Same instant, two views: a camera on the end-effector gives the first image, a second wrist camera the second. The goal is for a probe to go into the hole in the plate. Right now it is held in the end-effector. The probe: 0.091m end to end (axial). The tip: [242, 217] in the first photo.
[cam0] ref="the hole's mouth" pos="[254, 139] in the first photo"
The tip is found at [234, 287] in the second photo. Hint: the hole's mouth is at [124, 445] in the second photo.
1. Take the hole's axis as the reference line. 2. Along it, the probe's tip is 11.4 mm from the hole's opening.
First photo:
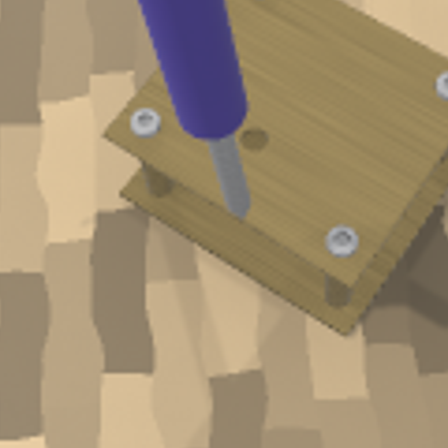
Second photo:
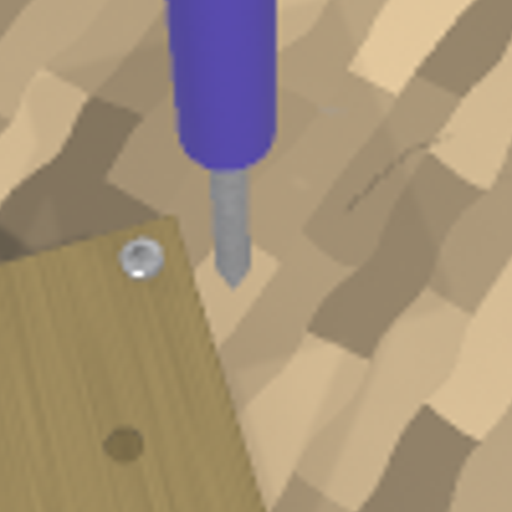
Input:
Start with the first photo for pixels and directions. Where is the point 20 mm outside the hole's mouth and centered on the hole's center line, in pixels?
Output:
[250, 78]

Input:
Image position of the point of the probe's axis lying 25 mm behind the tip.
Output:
[222, 144]

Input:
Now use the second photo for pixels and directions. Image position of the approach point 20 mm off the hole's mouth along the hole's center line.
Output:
[96, 377]

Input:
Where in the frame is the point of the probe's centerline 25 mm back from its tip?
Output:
[229, 180]

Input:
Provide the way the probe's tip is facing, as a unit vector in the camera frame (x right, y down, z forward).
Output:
[0.01, 0.52, 0.85]

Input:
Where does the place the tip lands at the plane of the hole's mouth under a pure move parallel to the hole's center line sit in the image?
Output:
[242, 329]

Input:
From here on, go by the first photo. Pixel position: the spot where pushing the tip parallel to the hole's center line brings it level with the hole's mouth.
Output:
[245, 247]

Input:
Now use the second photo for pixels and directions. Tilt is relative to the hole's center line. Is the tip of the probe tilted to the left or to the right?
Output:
The tip is tilted to the left.

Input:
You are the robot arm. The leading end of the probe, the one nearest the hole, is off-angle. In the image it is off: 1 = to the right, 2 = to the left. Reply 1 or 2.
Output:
2

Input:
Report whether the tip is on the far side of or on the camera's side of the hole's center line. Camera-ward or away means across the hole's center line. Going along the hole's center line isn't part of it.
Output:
far side

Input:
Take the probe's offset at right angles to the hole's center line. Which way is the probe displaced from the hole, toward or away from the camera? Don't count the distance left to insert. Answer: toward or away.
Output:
away

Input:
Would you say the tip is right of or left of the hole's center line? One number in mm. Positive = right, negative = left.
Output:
17.2

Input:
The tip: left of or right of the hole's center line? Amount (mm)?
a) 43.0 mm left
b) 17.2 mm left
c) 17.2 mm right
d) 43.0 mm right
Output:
c

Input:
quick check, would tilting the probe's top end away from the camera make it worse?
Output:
no

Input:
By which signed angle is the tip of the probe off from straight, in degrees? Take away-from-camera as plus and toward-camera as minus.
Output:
+2°

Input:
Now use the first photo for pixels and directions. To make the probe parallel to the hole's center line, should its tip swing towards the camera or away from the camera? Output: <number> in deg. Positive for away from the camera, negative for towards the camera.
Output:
-1
